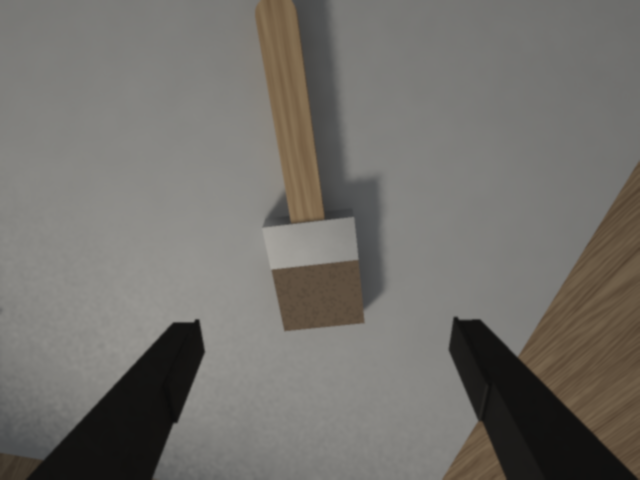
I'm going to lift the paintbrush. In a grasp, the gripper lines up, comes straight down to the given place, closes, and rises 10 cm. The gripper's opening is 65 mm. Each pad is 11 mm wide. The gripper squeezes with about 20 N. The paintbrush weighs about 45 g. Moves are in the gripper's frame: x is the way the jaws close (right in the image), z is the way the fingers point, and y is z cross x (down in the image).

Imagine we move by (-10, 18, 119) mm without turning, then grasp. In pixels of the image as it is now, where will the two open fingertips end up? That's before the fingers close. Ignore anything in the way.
(248, 221) and (366, 220)

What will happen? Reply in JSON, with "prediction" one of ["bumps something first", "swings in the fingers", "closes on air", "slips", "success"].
{"prediction": "success"}

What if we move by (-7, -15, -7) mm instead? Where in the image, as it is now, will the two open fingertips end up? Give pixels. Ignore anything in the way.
(156, 303) and (437, 300)

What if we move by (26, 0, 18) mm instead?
(303, 295) and (518, 293)
